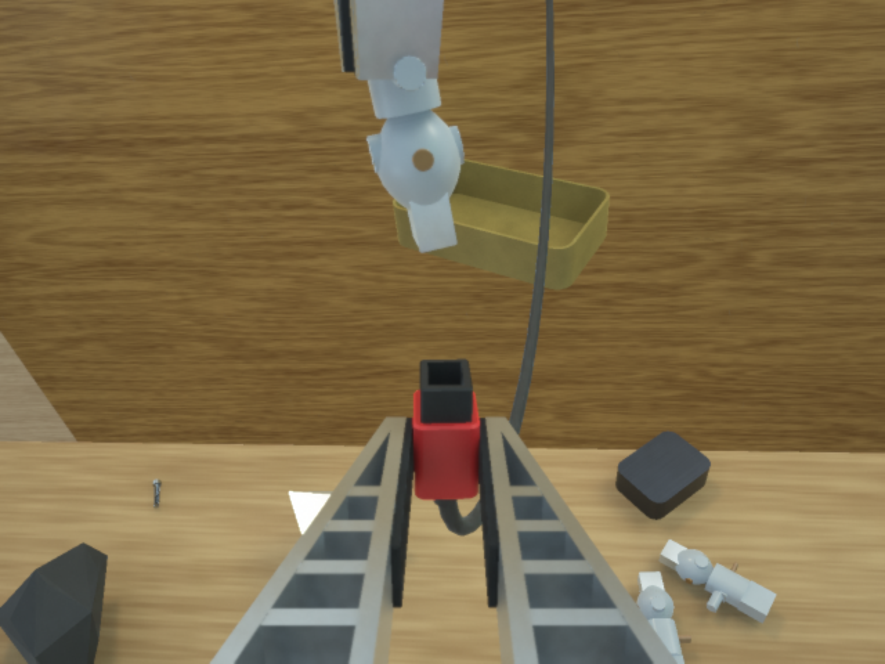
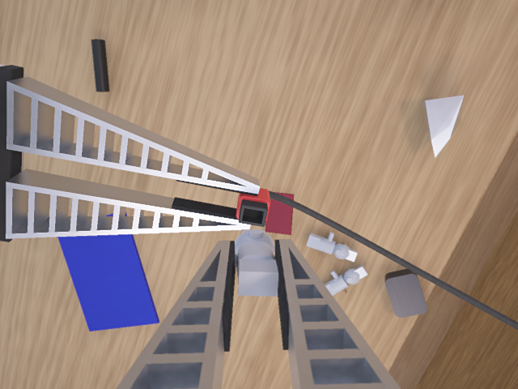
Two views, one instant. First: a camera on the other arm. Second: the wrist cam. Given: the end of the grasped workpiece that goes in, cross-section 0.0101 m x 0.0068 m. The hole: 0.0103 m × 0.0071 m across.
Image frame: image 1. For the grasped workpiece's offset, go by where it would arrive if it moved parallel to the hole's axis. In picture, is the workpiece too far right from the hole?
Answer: No
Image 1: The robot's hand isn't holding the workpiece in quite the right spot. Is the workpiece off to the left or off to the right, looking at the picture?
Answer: It's off to the left.
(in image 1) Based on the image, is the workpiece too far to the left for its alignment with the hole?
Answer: Yes
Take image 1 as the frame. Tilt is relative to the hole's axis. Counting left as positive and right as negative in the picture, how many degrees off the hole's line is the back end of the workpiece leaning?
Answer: 11°
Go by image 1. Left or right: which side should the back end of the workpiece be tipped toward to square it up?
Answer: Right
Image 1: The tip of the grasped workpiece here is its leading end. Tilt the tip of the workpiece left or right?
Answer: Left
